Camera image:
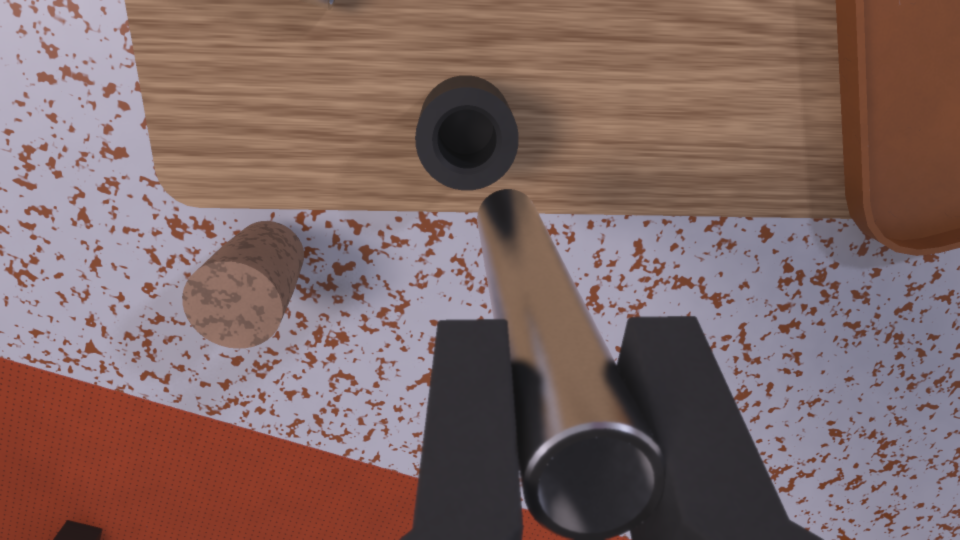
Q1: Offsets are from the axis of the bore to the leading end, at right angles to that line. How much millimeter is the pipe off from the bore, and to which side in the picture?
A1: 10.6 mm to the right
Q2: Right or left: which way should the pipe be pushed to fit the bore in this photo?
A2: It should be pushed to the left.
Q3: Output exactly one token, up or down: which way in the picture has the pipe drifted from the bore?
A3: down
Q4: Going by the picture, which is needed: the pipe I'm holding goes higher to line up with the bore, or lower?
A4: higher
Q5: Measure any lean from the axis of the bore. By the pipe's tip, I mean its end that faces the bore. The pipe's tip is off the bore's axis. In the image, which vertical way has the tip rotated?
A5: Down
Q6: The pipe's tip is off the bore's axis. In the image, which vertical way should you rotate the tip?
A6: Up
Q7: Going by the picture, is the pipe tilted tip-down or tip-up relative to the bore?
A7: tip-down
